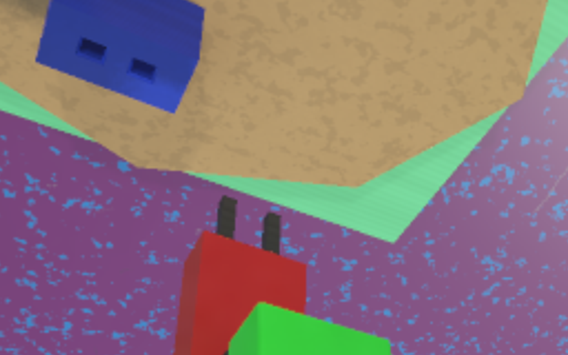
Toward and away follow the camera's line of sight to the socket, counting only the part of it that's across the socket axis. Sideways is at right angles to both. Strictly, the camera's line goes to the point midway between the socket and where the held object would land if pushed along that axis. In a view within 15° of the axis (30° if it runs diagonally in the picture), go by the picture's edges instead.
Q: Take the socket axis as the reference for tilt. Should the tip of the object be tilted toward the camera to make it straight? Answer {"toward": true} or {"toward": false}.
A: {"toward": true}

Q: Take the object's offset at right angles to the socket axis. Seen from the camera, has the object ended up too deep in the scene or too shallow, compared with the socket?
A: Too deep

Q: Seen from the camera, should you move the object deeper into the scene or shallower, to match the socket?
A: Shallower

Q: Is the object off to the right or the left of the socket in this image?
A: The right
